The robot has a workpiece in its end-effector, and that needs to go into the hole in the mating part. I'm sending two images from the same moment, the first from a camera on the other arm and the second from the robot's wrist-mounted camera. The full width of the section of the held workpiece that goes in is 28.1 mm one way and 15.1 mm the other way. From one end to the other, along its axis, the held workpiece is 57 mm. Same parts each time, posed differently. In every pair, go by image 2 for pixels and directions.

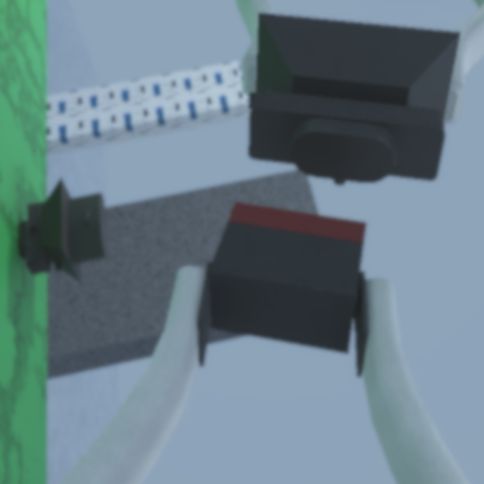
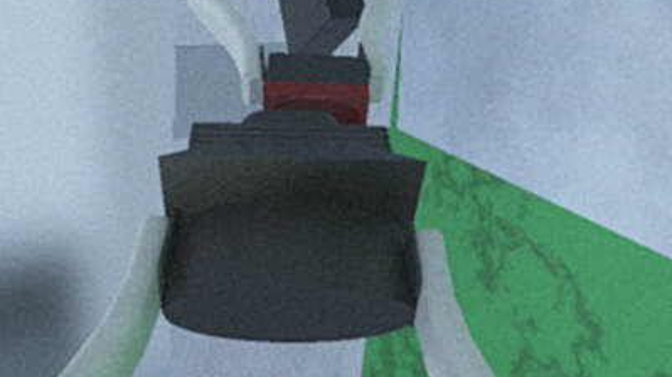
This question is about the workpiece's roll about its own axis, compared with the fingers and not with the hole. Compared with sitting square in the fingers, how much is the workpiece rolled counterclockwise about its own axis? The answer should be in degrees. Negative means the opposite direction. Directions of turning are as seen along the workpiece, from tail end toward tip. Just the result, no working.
0
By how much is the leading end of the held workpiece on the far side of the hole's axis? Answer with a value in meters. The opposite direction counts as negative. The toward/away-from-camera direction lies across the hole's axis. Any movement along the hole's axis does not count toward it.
-0.013
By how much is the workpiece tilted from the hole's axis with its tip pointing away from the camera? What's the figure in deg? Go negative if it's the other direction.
-4

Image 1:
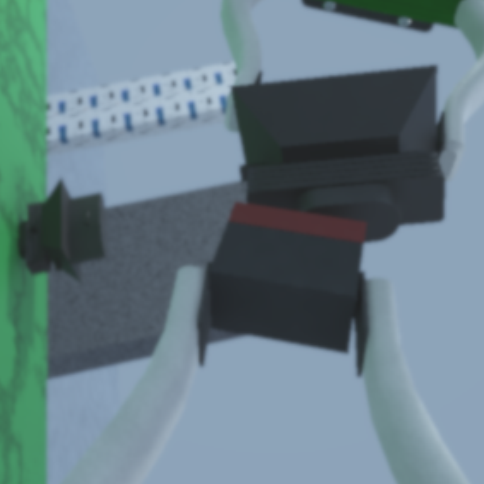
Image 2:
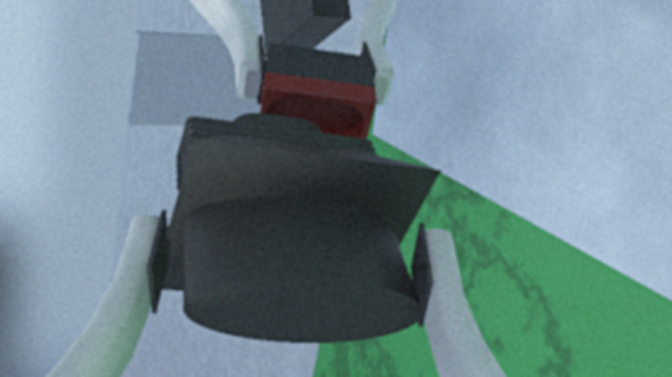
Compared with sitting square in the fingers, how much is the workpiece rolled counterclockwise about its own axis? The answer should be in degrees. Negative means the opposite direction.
-15
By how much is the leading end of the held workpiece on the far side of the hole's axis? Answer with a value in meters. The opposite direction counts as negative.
-0.001
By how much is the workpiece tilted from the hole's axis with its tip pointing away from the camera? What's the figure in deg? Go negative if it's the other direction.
-1

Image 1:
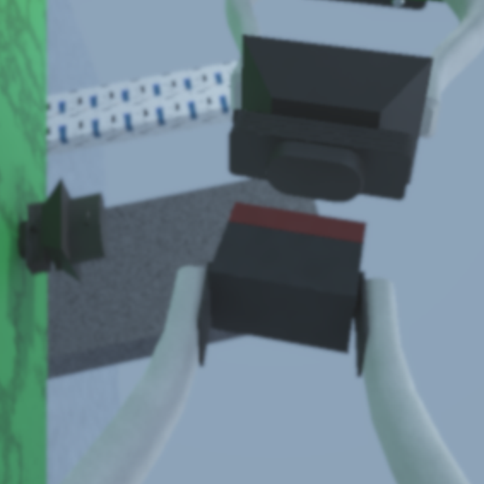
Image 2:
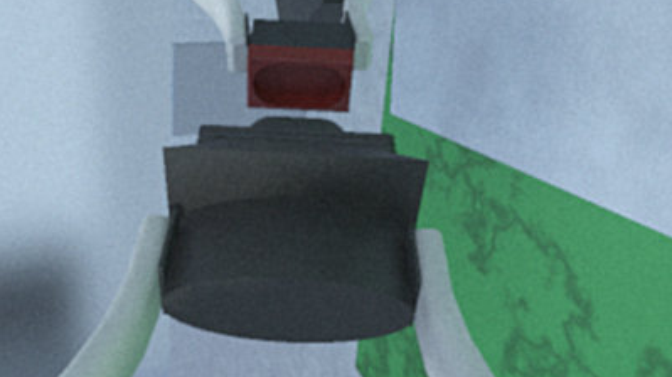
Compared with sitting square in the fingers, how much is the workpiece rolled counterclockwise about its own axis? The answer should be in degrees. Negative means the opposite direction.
0
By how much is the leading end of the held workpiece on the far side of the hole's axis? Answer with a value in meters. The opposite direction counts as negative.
0.000
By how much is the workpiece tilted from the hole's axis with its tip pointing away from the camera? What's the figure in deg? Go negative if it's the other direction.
0
